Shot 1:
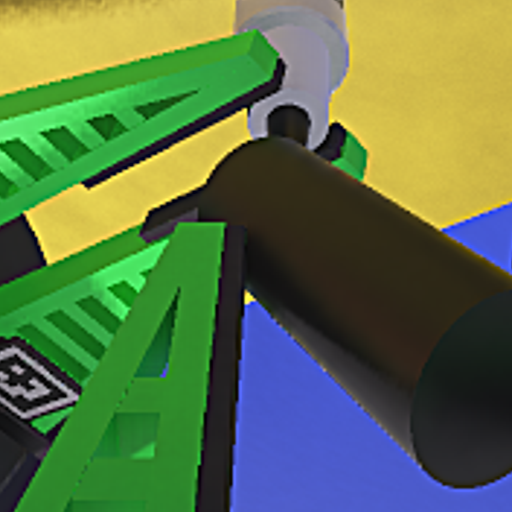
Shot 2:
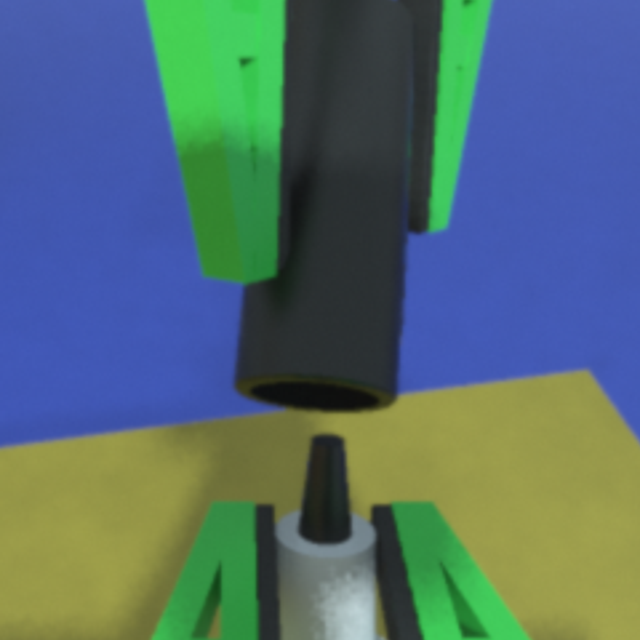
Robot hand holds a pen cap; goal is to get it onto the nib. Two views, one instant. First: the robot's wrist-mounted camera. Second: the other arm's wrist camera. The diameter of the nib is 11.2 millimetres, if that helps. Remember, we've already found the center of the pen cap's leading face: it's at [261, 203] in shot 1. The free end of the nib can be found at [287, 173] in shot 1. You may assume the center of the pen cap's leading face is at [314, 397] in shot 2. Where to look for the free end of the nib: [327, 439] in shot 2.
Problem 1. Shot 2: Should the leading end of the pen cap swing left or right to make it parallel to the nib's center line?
Right
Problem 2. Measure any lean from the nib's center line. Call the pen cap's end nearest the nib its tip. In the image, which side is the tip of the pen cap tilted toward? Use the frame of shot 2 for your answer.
Left
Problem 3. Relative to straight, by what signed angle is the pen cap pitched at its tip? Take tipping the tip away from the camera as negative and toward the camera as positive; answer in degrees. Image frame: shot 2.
+32°
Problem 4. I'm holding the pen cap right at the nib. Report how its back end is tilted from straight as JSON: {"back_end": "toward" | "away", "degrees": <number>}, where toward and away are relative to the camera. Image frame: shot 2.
{"back_end": "away", "degrees": 32}
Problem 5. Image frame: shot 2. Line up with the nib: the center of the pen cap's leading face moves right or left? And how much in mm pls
Right, 1.4 mm
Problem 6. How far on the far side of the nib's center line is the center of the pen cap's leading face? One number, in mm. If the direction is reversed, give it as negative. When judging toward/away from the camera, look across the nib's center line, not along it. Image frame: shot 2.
-2.4
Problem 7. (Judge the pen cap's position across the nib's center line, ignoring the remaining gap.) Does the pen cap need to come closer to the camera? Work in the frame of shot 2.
No.
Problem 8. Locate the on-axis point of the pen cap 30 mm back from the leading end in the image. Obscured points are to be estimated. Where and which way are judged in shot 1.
[424, 332]
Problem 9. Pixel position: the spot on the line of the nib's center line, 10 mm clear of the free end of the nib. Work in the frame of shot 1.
[286, 232]
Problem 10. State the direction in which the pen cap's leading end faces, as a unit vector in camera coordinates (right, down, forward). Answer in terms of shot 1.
[-0.48, -0.17, 0.86]
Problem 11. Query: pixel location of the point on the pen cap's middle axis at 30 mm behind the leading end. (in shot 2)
[336, 109]
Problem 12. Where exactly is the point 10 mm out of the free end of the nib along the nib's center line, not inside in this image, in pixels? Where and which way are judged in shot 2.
[331, 341]
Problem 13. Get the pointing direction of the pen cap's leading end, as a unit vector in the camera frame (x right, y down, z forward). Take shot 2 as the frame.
[-0.10, 0.96, -0.26]
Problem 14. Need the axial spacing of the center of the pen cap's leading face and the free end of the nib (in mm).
5.3 mm
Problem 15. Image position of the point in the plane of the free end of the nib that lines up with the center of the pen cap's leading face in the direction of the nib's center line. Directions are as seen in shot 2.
[312, 449]
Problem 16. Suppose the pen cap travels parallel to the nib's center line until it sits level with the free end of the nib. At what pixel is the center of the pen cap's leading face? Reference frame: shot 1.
[263, 173]
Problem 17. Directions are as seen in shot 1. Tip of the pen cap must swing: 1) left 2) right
2
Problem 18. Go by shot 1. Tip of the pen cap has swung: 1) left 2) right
1
